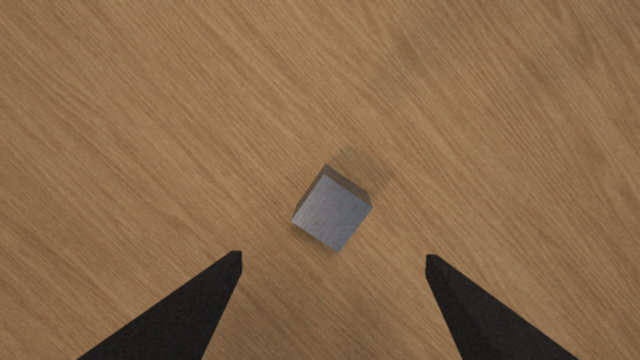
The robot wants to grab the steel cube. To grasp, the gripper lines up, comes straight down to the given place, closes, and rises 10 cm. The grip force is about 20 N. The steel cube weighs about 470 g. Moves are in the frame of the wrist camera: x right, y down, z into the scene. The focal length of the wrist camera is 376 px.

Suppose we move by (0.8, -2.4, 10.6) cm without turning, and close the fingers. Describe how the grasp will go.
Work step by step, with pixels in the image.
Open fingertips: (287, 190) and (392, 191)
Their height above the table: 3.6 cm
Way in: clear.
The fingers overlap it by 0.3 cm from their tips.
They meet a corner or a slope.
That's too steep for friction to hold.
Answer: It slips out as the fingers close.
